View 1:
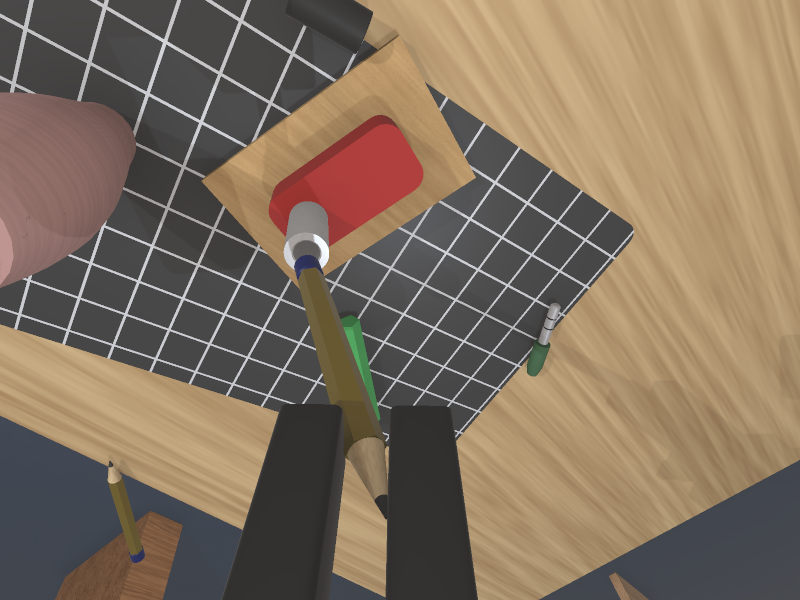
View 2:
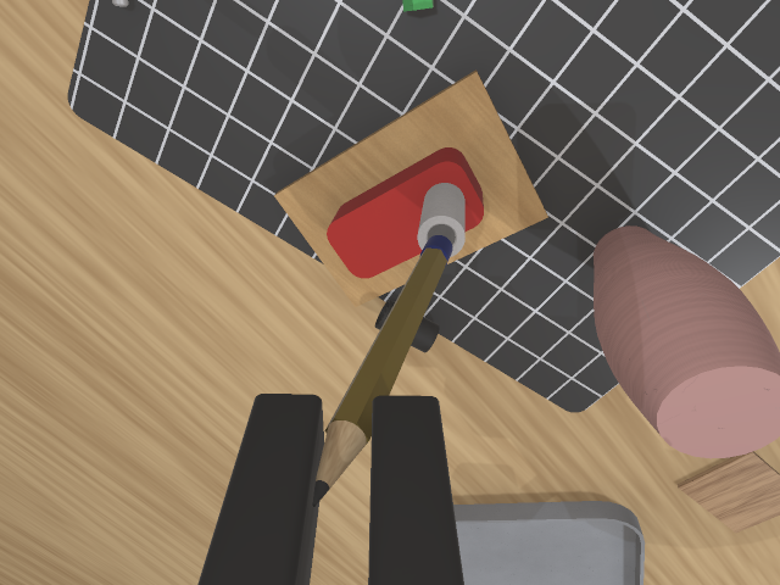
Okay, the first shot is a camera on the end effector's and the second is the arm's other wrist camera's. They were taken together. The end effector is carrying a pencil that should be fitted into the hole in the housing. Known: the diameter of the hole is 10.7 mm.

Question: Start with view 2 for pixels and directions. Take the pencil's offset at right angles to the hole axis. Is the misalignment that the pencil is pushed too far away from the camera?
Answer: No

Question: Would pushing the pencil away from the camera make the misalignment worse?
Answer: No

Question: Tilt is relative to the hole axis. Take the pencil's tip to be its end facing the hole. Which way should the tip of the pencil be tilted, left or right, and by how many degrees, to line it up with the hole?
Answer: Left, 9 degrees

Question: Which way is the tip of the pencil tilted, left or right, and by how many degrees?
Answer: Right, 9 degrees

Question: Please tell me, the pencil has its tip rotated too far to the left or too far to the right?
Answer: Too far to the right.
